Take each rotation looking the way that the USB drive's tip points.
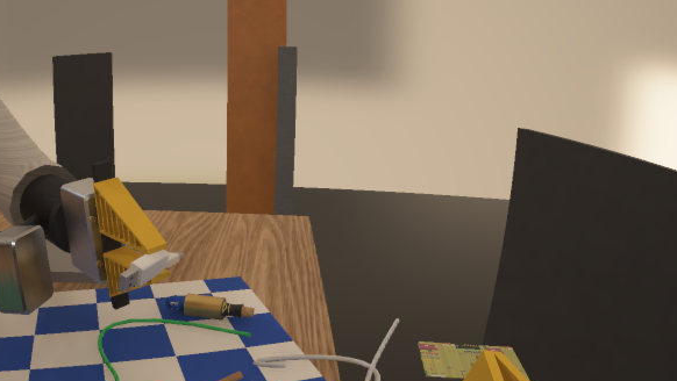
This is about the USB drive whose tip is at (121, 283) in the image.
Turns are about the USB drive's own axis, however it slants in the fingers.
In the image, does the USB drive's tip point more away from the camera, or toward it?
Toward

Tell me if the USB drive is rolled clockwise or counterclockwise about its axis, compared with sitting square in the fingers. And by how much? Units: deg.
Counterclockwise, 21°

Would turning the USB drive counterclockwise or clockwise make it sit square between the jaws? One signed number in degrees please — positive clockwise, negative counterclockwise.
21
